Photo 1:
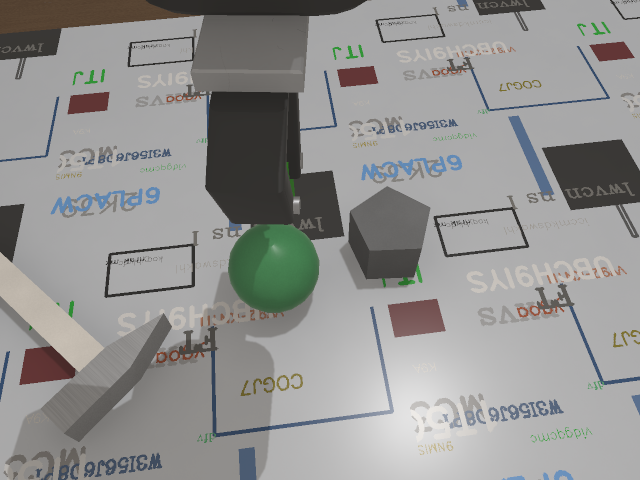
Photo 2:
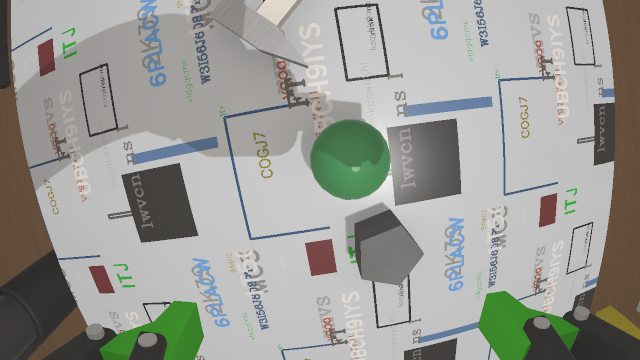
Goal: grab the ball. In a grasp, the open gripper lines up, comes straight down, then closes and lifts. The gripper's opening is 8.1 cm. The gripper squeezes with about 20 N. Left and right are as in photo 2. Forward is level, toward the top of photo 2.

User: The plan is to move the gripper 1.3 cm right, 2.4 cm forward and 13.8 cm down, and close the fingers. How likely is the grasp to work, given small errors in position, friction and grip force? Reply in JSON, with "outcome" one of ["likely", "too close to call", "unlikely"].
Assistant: {"outcome": "too close to call"}

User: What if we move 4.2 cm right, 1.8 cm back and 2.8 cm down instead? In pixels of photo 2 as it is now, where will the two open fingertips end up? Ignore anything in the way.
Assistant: (340, 313) and (526, 293)

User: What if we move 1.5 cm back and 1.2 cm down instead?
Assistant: (218, 334) and (457, 326)

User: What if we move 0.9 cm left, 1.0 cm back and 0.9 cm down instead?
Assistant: (187, 324) and (439, 321)
